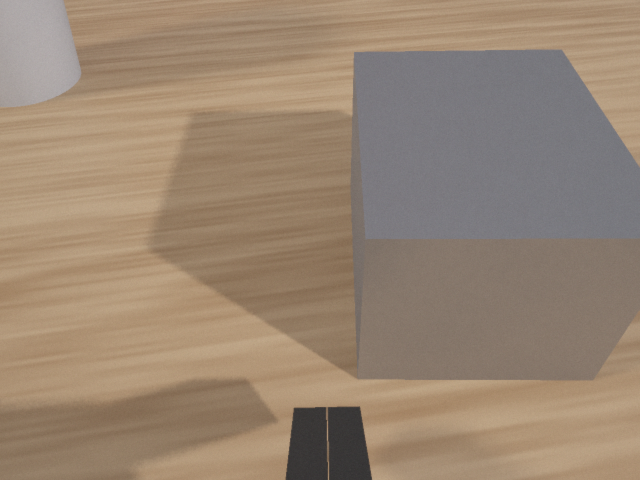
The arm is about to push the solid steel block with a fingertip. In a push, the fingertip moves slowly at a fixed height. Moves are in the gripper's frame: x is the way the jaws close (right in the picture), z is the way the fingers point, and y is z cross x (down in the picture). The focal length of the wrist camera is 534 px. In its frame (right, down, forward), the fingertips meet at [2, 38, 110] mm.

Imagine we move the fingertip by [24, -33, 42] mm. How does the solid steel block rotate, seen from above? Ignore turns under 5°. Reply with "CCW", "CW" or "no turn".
CW
